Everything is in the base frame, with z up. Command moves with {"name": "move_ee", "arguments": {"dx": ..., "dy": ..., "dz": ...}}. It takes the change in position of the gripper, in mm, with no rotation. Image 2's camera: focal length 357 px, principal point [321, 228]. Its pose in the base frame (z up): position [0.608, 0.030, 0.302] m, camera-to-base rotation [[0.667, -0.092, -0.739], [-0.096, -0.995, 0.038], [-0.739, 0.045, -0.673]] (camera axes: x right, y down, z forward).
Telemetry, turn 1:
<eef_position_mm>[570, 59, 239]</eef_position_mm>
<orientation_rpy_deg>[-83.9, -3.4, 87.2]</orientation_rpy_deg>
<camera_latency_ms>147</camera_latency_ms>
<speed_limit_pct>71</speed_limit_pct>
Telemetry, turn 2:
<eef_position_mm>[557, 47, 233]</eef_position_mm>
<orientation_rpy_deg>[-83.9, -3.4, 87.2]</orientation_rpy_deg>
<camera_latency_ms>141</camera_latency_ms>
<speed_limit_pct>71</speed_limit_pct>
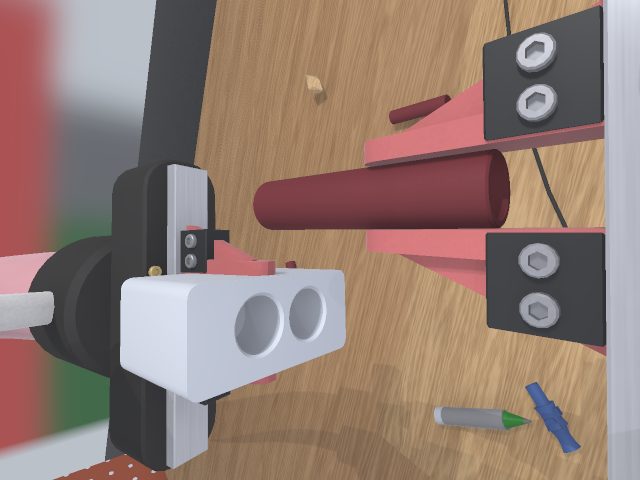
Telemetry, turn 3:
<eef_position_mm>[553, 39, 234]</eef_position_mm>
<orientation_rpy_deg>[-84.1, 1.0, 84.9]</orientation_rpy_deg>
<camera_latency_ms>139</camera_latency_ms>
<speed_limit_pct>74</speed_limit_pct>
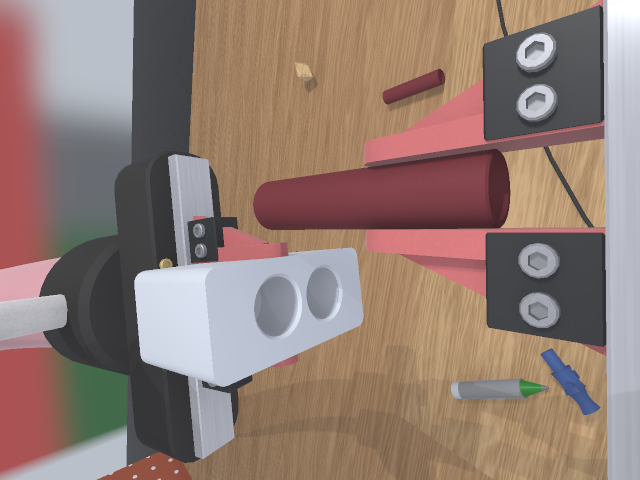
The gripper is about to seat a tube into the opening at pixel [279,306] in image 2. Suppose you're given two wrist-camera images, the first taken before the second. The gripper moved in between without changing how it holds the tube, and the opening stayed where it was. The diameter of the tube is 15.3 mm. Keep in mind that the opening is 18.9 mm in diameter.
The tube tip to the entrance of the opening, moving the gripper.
{"name": "move_ee", "arguments": {"dx": -3, "dy": -32, "dz": -1}}
